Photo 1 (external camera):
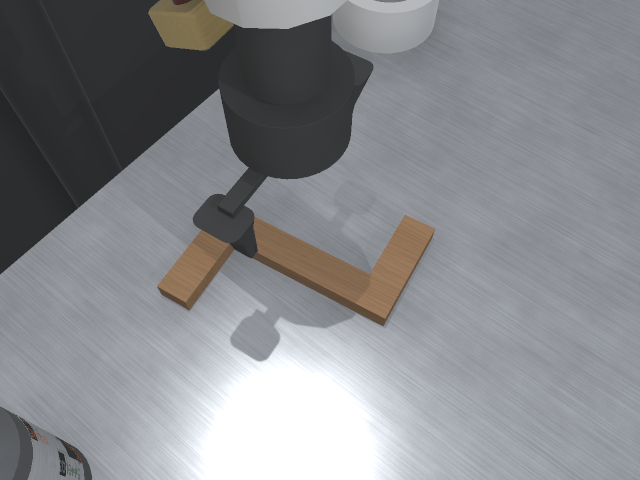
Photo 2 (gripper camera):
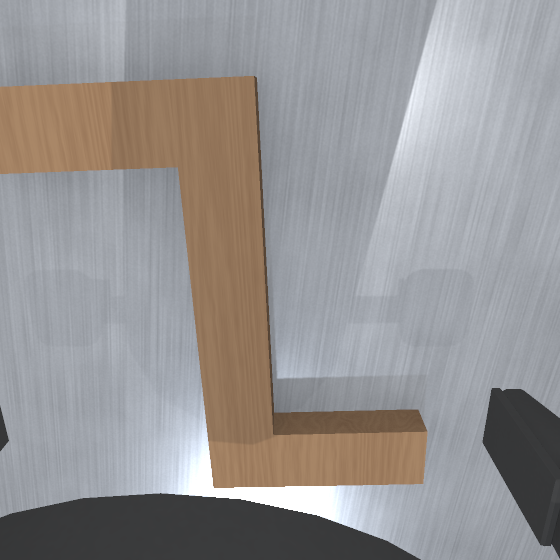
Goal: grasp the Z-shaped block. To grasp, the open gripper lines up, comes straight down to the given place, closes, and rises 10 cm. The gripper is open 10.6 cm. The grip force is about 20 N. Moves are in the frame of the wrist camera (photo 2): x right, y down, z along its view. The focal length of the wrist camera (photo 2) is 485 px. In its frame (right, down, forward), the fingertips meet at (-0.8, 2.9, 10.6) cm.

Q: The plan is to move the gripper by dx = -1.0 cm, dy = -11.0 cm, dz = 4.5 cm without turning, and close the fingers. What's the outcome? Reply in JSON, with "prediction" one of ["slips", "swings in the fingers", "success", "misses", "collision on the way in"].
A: {"prediction": "misses"}

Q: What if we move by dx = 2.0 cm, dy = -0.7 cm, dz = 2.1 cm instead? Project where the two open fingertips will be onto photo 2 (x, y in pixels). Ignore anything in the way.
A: (123, 367) and (527, 367)

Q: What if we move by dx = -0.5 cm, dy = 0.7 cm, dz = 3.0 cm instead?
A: (47, 407) and (423, 408)

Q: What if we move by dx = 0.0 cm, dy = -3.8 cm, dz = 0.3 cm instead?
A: (11, 240) and (480, 239)

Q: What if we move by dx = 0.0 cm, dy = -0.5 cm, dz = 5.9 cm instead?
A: (102, 350) and (411, 350)

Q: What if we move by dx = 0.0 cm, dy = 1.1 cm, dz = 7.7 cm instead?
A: (119, 386) and (398, 386)
